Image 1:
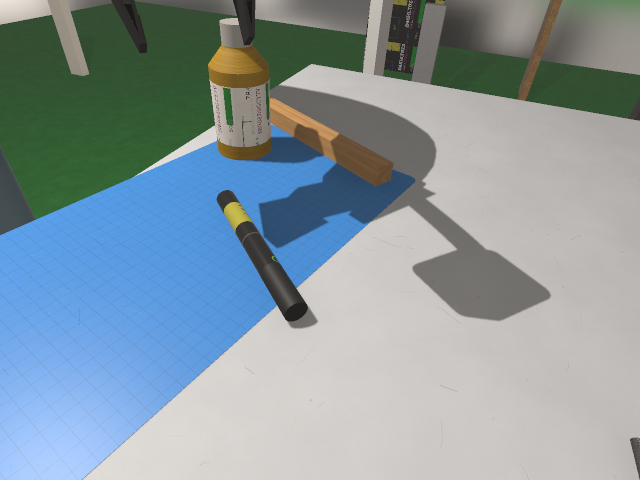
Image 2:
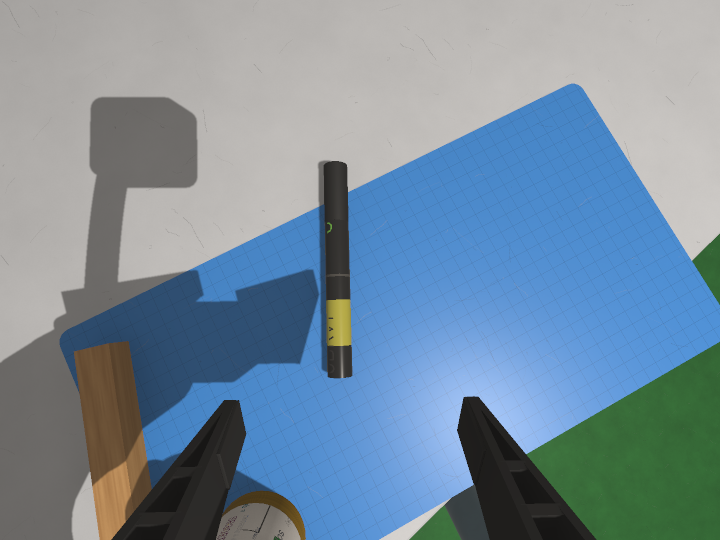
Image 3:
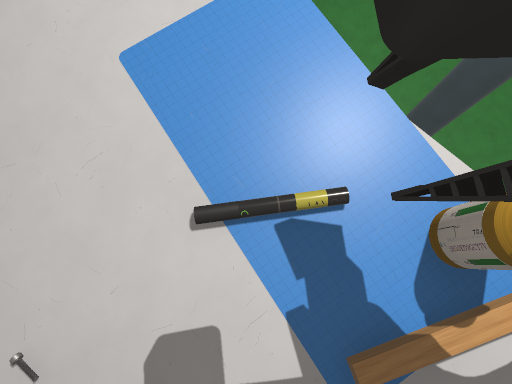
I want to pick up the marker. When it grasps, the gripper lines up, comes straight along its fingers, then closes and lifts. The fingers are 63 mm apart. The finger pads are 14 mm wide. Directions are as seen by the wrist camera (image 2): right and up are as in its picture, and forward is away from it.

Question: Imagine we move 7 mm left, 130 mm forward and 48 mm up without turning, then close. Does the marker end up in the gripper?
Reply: Yes.

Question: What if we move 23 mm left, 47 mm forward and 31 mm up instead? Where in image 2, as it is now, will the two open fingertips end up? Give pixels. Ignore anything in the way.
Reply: (224, 297) and (374, 296)

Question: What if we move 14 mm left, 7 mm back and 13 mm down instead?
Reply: (183, 477) and (417, 473)

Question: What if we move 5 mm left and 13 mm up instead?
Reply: (225, 371) and (442, 368)

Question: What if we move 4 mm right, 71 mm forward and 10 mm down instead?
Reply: (298, 378) and (426, 376)

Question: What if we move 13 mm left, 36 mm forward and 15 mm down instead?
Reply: (240, 417) and (400, 414)
